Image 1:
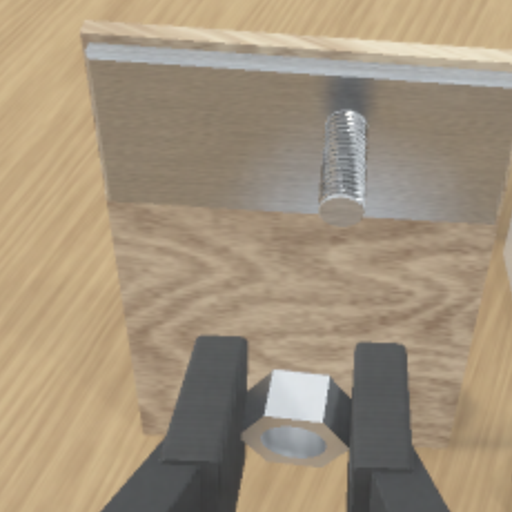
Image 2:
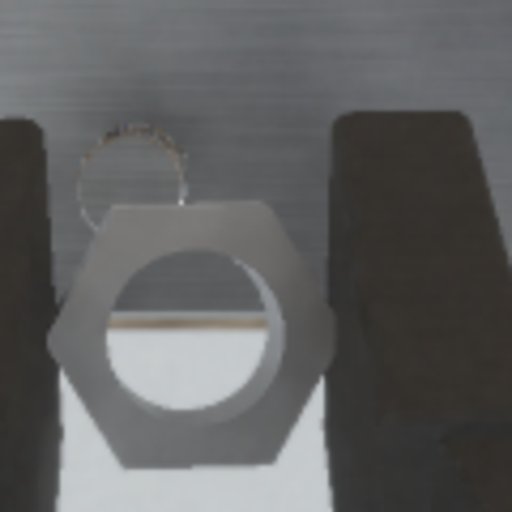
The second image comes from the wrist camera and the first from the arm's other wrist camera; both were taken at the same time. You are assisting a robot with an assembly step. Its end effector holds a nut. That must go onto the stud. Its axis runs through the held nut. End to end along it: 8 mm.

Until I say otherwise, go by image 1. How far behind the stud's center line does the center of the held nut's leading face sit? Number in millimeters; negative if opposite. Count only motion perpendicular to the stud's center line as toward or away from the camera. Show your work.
Leading end at (301, 395), stud at (341, 212)
Gap along the axis ≈ 46.8 mm
Pushed straight on, it lands at (319, 192)
Its miss has a component of 18.4 px toward the viewer
Scale that way ≈ 3.32 px/mm
Offset = 18.4 / 3.32 = 5.5 mm
Answer: -5.5
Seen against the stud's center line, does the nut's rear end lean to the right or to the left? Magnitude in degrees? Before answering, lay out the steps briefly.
Leading end at (301, 395)
10 mm back along its center line: (292, 451)
If it were straight, that would be at (297, 450)
The difference has a component of 5.0 px to the left
At about 6.2 px/mm, that's 5.0 / 6.2 = 0.8 mm
Its rear end leans asin(0.8 / 10) = 5° that way, so its leading end points to the right
Answer: 5 deg left
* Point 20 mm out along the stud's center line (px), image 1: (336, 290)
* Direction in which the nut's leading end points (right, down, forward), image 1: [0.09, -0.72, 0.69]
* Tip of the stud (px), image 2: (130, 189)
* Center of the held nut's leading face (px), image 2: (184, 326)
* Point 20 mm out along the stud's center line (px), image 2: (123, 207)
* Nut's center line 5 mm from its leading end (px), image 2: (191, 333)
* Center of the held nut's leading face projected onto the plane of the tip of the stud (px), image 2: (185, 252)
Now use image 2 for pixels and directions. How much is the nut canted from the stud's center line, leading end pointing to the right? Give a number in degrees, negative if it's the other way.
-5
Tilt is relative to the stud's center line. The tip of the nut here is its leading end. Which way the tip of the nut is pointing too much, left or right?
It points too much to the left.
